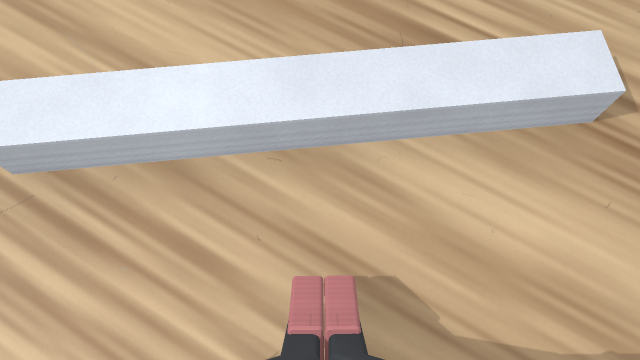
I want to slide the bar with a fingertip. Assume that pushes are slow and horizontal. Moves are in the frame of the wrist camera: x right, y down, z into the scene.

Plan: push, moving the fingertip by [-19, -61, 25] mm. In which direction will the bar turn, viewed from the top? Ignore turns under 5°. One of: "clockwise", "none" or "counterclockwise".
clockwise
